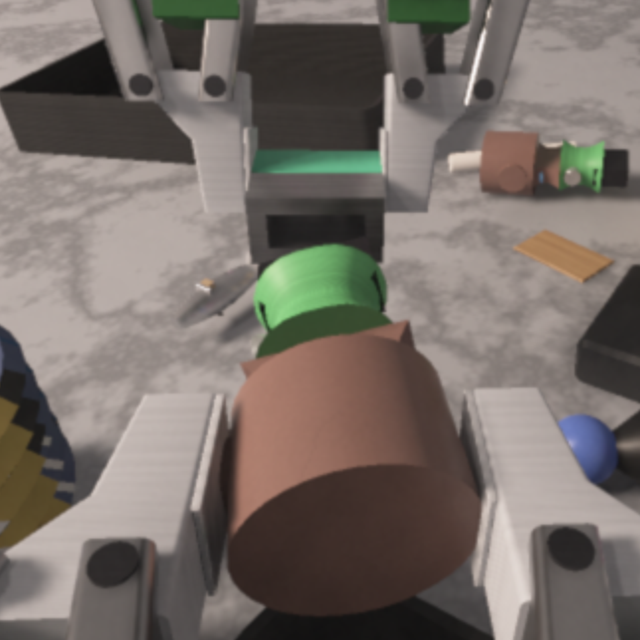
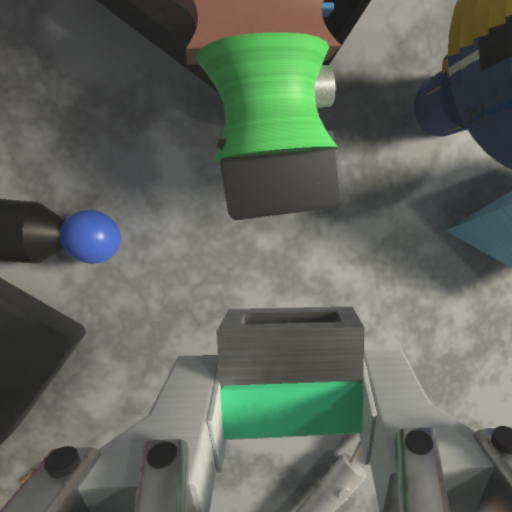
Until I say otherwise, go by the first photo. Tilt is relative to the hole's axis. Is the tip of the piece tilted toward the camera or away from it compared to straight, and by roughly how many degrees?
Away from the camera, 1.6°
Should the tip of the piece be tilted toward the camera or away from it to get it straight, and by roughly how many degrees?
Toward the camera, 1.6°
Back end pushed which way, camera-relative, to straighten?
Away from the camera.
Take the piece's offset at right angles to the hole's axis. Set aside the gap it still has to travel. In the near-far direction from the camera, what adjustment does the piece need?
Move it farther from the camera.
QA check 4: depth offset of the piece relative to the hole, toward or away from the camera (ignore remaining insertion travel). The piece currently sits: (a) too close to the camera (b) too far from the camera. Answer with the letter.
a
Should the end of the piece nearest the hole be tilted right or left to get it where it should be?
right
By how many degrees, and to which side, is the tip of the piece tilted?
6.2° to the left
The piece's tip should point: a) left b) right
b
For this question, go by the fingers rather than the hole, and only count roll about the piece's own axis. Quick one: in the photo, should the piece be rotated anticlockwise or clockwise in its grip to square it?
It should be rotated clockwise in its grip.
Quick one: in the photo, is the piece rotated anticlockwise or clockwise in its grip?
It's rotated anticlockwise in its grip.
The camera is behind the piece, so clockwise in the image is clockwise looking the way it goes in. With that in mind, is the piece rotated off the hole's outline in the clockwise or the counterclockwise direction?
It's rotated off in the counterclockwise direction.
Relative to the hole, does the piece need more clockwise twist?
Yes.
